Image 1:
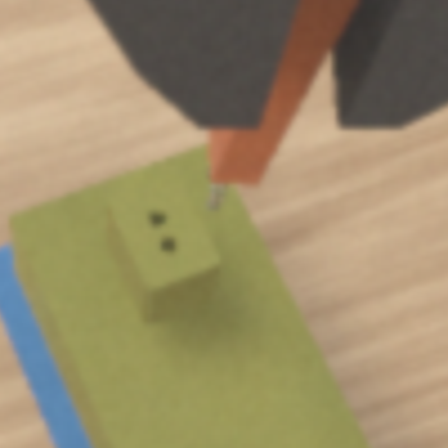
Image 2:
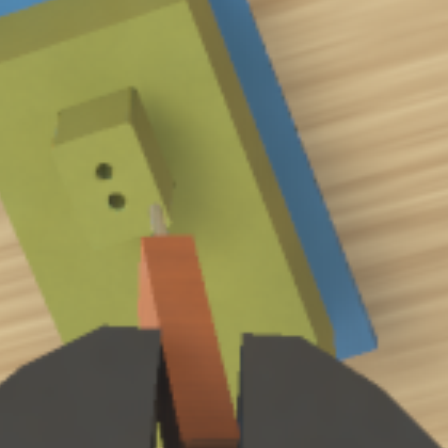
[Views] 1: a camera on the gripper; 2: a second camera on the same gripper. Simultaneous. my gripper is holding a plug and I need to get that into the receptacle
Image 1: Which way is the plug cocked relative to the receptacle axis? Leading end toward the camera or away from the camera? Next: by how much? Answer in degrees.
away, 1.4°

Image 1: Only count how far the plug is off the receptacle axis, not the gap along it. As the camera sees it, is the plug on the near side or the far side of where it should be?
the far side

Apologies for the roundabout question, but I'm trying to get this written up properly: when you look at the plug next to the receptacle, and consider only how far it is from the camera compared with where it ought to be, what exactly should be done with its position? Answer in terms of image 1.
Move it closer to the camera

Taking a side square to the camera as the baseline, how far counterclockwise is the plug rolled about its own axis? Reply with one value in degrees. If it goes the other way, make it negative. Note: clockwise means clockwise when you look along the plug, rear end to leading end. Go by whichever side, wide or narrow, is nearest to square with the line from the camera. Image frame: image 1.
+24.4

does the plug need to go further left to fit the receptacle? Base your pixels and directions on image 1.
yes

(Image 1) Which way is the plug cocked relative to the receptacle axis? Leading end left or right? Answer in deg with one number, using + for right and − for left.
-8.2

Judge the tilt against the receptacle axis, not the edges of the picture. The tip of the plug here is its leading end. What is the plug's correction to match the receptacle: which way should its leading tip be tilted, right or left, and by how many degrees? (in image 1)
Right, 8.2 degrees

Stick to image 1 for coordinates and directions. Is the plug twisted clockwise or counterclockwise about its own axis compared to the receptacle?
clockwise

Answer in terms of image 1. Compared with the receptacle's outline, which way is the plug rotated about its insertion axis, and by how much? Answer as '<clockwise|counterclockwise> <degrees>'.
clockwise 22.7

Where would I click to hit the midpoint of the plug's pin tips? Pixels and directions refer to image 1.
(212, 189)

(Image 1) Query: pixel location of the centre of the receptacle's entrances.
(163, 231)

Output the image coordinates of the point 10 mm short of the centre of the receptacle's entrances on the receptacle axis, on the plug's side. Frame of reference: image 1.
(168, 170)

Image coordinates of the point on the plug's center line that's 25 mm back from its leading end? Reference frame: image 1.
(295, 16)

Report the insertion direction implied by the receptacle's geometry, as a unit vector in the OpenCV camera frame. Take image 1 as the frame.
[0.00, 0.43, 0.90]

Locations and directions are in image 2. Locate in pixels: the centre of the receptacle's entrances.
(111, 187)

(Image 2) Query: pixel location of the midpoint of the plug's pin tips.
(154, 225)

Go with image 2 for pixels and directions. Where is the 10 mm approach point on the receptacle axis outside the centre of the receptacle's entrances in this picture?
(103, 245)

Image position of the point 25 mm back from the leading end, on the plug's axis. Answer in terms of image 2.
(193, 412)

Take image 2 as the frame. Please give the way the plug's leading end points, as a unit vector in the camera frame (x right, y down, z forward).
[-0.07, -0.48, 0.88]

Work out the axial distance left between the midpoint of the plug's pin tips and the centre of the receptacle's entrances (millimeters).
7 mm

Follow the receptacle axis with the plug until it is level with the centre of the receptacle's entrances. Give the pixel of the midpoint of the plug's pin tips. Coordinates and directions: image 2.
(158, 187)

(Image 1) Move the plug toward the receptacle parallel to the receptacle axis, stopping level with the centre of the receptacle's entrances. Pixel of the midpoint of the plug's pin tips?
(206, 229)
